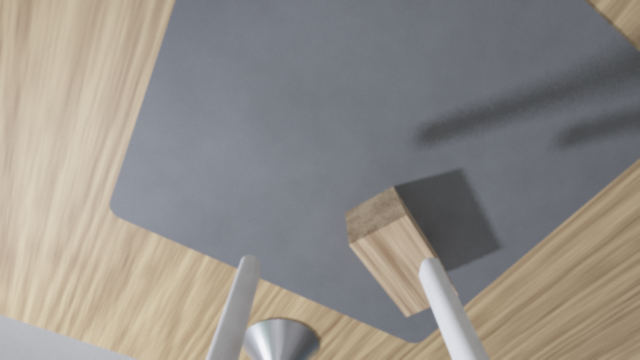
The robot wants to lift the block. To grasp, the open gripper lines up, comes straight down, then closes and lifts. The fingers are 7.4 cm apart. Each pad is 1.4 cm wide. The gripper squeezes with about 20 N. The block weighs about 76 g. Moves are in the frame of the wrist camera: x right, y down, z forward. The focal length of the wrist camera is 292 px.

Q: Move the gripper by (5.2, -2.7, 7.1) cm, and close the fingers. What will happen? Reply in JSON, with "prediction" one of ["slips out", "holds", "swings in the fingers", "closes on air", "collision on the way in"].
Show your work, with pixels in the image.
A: Open fingertips: (354, 197) and (457, 198)
Their height above the table: 0.7 cm
Way in: clear.
The fingers overlap it by 3.1 cm from their tips.
They meet a corner or a slope.
That's too steep for friction to hold.
Answer: {"prediction": "slips out"}

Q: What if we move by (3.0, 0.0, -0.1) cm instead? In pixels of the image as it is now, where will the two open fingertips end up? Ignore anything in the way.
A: (324, 264) and (483, 267)

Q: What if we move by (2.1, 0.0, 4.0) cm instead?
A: (308, 245) and (430, 246)
